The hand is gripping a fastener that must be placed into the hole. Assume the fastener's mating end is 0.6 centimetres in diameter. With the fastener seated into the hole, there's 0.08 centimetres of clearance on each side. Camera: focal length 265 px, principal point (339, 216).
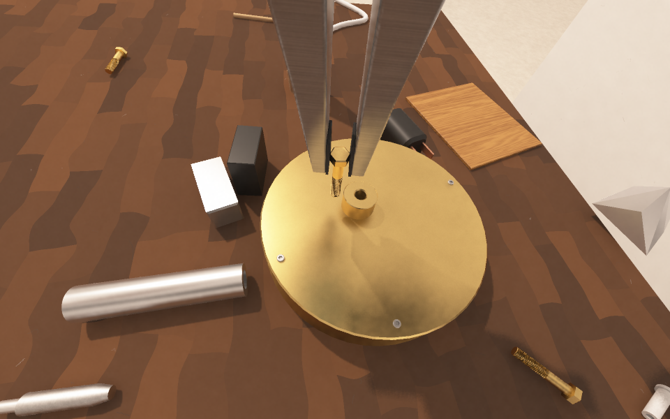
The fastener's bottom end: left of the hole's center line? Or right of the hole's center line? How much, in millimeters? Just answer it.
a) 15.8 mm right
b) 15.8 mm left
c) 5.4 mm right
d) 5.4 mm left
b
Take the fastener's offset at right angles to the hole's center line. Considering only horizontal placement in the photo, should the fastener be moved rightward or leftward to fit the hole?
It should be moved rightward.
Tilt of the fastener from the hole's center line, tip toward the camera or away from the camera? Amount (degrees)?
Away, 6°
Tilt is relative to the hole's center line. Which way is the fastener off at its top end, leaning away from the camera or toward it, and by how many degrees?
Toward the camera, 6°
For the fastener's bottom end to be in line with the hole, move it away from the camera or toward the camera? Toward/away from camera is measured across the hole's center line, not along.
Away
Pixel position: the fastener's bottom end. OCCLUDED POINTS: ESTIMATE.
(335, 193)
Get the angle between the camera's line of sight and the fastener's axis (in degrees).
31°
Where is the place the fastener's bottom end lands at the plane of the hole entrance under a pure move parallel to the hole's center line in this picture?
(334, 197)
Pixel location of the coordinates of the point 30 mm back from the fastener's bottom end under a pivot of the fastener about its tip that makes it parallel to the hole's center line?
(340, 158)
